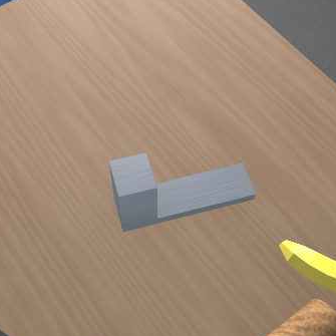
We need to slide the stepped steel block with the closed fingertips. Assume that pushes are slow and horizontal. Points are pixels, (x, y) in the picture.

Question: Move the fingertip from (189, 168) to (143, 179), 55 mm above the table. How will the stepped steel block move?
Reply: It slides along with almost no turn.
